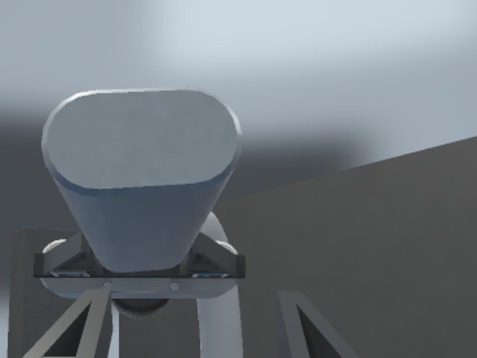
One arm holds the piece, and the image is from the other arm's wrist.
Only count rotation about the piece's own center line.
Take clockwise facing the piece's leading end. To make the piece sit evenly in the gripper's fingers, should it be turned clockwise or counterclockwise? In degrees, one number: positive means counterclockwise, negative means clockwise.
-5

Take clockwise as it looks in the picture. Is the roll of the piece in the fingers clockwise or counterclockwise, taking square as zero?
Counterclockwise

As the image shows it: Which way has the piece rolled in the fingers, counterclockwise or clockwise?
Counterclockwise

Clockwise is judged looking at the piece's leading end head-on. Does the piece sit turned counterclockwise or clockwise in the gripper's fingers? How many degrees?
5 degrees counterclockwise
